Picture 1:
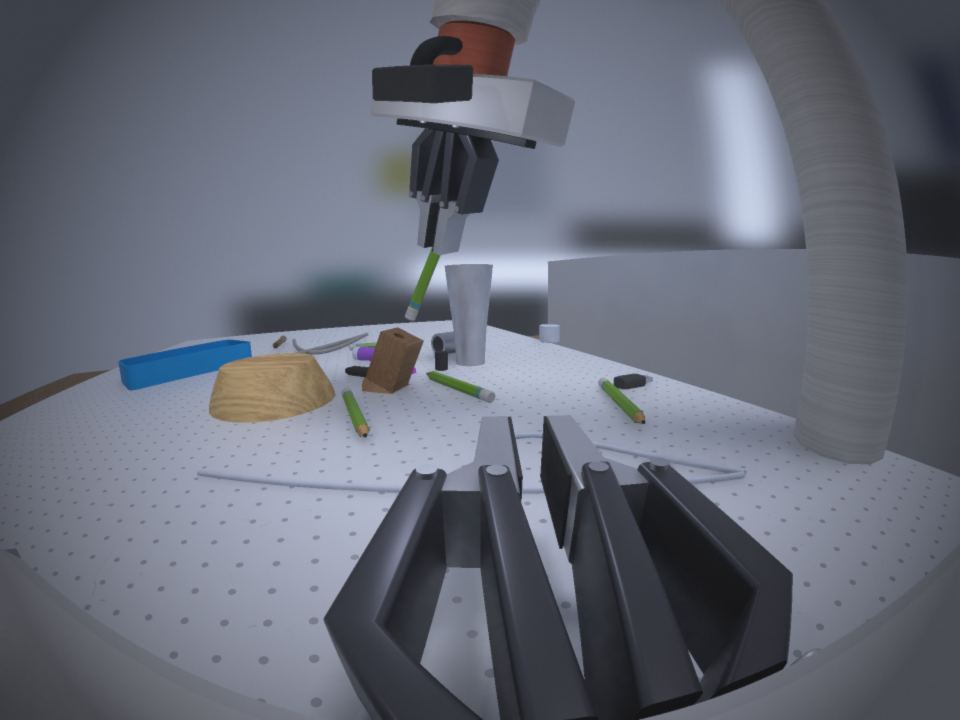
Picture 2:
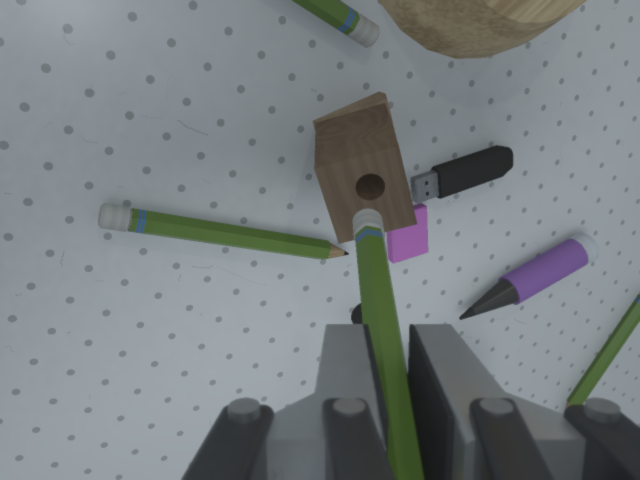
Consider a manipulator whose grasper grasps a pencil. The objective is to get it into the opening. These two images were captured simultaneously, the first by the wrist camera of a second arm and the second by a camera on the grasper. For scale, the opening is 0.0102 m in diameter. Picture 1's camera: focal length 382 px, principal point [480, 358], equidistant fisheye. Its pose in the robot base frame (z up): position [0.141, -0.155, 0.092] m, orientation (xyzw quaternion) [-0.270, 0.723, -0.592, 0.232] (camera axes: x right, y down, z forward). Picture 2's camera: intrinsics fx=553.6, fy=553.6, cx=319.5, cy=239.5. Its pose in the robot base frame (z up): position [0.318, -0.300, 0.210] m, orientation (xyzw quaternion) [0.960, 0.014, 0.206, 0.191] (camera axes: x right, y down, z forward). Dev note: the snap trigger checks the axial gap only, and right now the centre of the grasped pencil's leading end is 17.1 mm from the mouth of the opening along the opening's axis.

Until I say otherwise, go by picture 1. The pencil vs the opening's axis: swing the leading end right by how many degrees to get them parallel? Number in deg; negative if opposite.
1.0

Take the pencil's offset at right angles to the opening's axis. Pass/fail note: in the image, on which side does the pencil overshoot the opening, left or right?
Right

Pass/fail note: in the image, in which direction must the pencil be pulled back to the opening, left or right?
Left

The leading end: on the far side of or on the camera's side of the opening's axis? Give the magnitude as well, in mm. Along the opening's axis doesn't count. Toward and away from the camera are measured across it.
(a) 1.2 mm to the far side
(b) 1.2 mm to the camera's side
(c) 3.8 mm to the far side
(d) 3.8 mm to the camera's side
a

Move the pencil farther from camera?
No
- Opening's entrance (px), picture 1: [399, 335]
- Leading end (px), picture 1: [409, 318]
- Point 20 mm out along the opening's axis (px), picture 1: [406, 314]
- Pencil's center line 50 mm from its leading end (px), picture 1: [430, 265]
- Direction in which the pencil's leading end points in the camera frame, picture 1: [-0.39, 0.88, 0.27]
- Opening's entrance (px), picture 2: [370, 187]
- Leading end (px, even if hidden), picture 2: [367, 220]
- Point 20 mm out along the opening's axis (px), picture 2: [375, 215]
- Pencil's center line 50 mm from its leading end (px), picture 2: [381, 324]
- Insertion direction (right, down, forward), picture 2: [0.00, -0.52, 0.85]
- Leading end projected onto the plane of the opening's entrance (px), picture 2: [363, 195]
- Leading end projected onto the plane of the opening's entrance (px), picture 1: [403, 336]

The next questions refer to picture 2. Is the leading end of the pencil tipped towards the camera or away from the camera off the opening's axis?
Towards

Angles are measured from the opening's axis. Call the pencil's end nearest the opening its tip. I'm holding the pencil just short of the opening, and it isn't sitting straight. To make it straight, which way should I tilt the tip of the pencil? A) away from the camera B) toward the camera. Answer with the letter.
A

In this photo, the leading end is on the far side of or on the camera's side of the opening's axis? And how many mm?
Far side, 2.9 mm

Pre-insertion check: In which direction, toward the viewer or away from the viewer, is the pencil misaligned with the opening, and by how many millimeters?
Away from the viewer, 2.9 mm
